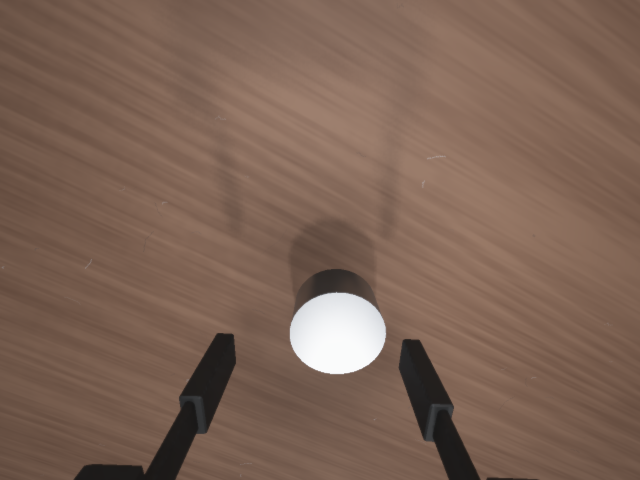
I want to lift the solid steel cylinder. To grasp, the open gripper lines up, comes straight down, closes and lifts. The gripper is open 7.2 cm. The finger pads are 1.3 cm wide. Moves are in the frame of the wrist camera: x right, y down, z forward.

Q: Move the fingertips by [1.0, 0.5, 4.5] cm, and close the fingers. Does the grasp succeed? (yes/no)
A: yes

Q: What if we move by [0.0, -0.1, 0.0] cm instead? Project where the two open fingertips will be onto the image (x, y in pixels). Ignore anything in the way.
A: [235, 345] and [400, 351]

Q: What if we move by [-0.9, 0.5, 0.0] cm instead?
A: [215, 361] and [380, 366]

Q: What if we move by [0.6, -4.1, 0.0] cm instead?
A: [248, 254] and [413, 259]
